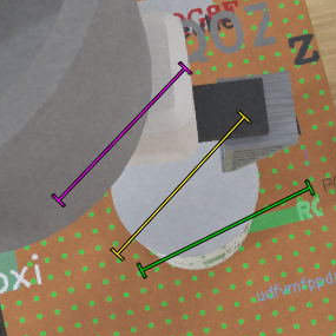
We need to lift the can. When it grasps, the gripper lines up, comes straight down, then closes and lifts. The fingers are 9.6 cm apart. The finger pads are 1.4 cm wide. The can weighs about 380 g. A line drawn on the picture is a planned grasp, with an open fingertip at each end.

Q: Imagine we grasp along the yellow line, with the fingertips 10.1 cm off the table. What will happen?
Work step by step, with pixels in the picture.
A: Open fingertips: (117, 254) and (244, 116)
Way in: clear.
The fingers overlap it by 0.9 cm from their tips.
Width at the pads: 7.3 cm
Once gripped, the pads press on it head-on.
Weight: about 380 g
Center of mass: (190, 199), 0.2 cm horizontally from the middle of where it's gripped
The pads can hold that.
Answer: It's held firmly, and lifts cleanly.
